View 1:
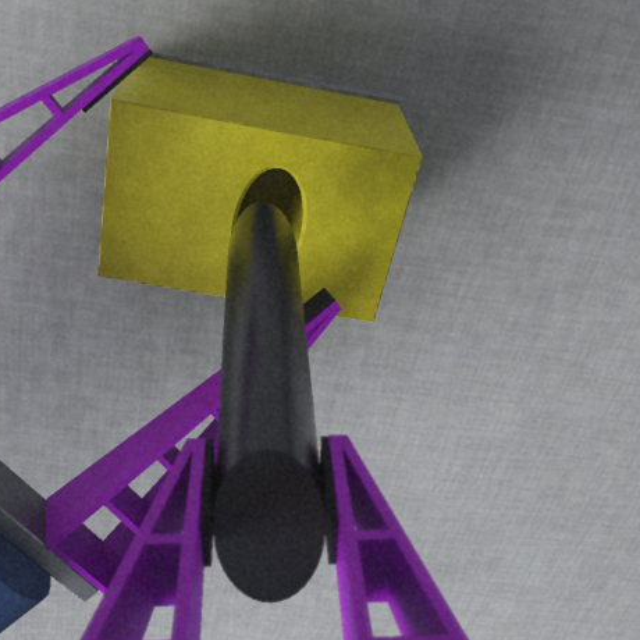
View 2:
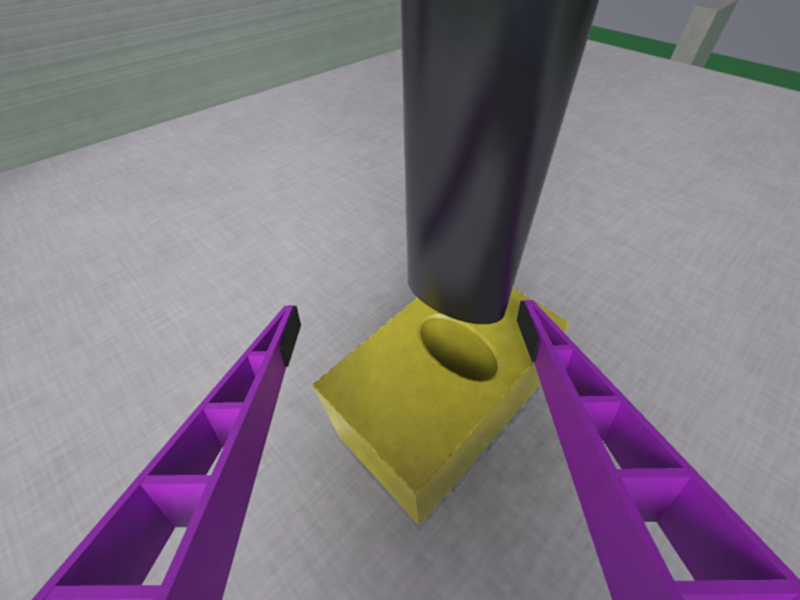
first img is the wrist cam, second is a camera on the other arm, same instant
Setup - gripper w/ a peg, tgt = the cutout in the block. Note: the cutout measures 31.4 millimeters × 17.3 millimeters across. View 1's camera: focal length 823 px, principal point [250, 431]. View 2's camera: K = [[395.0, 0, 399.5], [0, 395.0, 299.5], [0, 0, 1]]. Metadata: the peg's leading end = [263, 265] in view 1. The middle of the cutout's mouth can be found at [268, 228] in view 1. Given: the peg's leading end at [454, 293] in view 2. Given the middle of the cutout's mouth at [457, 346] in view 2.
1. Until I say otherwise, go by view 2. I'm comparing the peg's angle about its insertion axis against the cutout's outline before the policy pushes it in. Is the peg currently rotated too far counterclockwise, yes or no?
Yes.

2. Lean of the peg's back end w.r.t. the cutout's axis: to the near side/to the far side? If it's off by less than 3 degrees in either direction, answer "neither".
neither

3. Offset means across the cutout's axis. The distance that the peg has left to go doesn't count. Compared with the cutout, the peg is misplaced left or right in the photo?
Left

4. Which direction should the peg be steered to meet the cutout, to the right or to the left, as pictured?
It should be steered to the right.

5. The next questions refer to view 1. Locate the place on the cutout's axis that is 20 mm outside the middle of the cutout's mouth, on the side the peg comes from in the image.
[267, 259]

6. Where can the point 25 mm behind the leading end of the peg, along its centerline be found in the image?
[264, 316]

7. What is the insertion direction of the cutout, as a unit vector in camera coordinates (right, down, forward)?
[0.03, -0.58, 0.81]

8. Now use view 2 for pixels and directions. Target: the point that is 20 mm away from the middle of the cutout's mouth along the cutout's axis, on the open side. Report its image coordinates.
[461, 311]

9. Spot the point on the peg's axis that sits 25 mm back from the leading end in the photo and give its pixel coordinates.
[462, 226]

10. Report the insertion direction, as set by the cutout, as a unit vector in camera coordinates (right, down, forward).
[0.06, 0.61, 0.79]

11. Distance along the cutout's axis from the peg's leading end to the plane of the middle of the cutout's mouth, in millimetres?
28.2 mm

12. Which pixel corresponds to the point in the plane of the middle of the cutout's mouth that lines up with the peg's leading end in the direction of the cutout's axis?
[450, 345]

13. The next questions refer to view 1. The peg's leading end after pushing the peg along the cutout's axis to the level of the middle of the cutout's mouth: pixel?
[264, 220]
